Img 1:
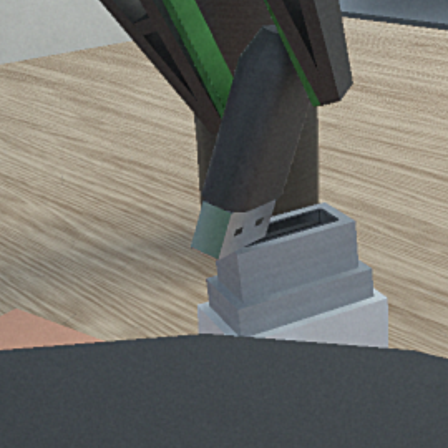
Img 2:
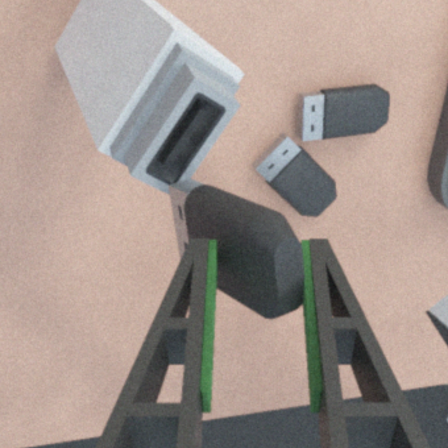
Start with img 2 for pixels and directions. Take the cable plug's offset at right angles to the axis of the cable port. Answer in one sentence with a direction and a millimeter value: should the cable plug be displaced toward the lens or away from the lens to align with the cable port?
It should be displaced 17.1 mm toward the lens.

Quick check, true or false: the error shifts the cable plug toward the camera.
False

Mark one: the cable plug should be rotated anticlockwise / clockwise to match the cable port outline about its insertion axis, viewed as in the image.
clockwise

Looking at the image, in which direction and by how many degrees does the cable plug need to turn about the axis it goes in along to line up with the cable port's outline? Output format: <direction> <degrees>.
clockwise 37.8

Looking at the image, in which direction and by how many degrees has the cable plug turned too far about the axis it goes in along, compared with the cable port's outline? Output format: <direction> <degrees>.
counterclockwise 37.8

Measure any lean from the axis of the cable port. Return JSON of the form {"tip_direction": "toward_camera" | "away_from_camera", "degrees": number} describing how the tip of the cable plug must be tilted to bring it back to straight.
{"tip_direction": "toward_camera", "degrees": 6.4}

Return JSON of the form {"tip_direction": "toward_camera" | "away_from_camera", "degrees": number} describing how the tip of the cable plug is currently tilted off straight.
{"tip_direction": "away_from_camera", "degrees": 6.4}

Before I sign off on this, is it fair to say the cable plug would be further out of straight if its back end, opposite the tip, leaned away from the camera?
No

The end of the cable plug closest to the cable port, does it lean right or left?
It leans left.

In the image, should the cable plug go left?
No

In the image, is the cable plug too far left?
Yes

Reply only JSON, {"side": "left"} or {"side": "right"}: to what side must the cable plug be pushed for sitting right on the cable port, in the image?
{"side": "right"}
